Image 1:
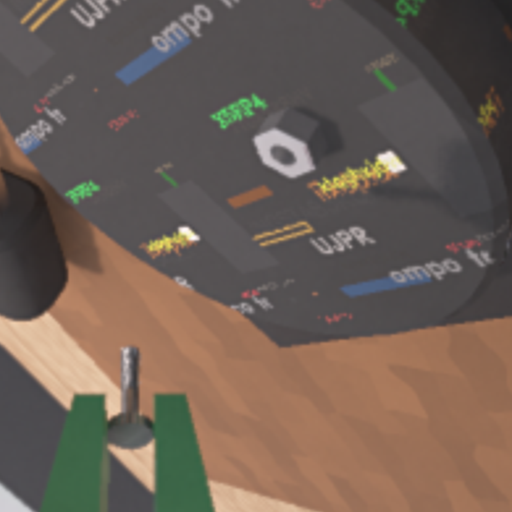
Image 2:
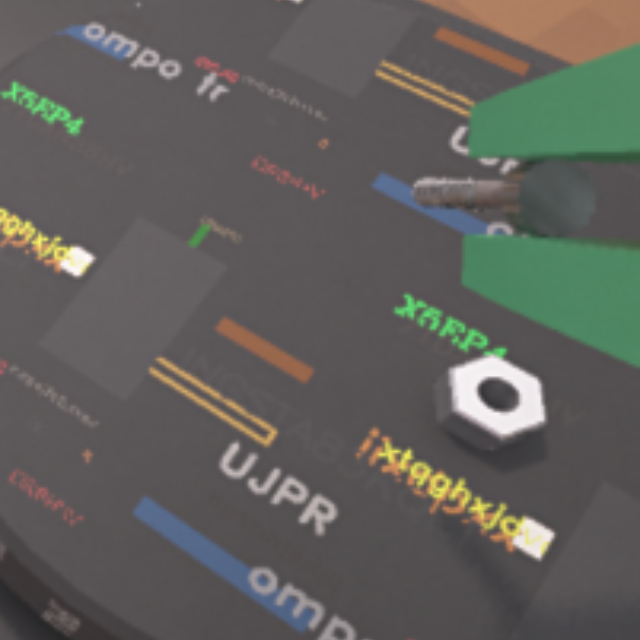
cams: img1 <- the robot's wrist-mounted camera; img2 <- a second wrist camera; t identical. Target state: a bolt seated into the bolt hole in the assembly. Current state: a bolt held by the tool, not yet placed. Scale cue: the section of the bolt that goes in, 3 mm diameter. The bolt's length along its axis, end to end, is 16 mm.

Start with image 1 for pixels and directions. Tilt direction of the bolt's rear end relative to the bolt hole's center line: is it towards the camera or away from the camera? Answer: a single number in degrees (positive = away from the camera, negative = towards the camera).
-24

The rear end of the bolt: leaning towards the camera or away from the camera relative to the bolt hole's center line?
Towards

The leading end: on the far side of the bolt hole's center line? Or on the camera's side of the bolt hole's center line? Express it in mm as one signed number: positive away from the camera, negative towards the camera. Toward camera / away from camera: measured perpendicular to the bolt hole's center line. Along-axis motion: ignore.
19.3

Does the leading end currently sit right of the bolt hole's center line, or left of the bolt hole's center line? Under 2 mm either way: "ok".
Left

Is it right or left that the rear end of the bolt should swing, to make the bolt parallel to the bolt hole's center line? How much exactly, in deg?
Left, 25 degrees
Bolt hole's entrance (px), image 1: (282, 155)
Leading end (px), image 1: (130, 351)
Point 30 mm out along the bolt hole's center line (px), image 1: (191, 303)
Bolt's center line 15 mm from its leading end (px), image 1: (129, 429)
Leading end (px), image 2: (425, 193)
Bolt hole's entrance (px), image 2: (498, 394)
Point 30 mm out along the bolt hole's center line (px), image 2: (634, 290)
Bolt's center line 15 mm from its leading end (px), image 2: (545, 197)
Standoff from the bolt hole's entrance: 34.0 mm
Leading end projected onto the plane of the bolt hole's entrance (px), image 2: (321, 323)
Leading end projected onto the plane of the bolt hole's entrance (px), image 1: (229, 197)

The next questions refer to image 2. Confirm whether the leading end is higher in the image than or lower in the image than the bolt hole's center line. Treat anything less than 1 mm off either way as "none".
Higher

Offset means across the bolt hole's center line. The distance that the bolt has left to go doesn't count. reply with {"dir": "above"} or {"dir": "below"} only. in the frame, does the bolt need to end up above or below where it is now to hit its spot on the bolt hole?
{"dir": "below"}
